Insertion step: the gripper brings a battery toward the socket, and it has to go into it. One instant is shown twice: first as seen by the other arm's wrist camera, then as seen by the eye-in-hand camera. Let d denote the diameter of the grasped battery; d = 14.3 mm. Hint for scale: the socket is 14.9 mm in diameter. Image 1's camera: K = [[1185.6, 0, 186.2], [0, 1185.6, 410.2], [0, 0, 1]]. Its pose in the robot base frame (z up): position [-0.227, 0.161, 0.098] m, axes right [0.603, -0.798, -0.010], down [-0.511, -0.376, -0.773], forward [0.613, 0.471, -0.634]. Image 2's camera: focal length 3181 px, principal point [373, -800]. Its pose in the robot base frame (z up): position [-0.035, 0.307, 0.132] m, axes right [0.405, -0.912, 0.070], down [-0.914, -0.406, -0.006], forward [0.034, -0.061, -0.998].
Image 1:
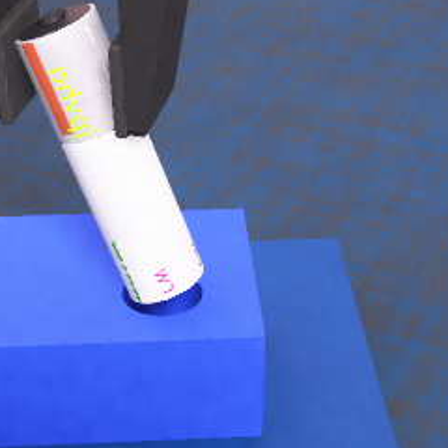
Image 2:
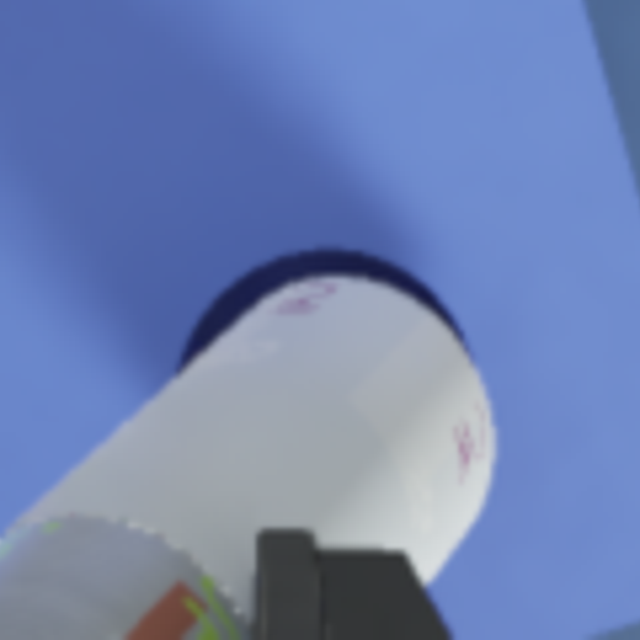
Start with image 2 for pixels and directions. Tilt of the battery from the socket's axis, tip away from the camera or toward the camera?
Away
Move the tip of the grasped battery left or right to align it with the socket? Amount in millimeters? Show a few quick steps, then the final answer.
Tip at [351, 425], socket at [325, 401]
Gap along the axis ≈ 2.5 mm
Pushed straight in, it lands at [348, 406]
Its miss has a component of 21.8 px right
Scale that way ≈ 20.53 px/mm
Offset = 21.8 / 20.53 = 1.1 mm
Final answer: Left, 1.1 mm
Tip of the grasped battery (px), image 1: [167, 283]
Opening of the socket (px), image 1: [162, 292]
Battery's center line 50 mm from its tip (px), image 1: [53, 21]
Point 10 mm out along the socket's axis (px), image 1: [161, 246]
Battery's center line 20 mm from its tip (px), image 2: [206, 585]
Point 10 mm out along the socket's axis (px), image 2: [337, 482]
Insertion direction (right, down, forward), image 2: [-0.07, 0.01, 1.00]
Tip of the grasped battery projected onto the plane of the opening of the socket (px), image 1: [167, 294]
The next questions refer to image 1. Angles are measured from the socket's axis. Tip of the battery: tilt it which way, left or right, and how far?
20° to the left
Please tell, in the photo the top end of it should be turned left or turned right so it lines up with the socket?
right
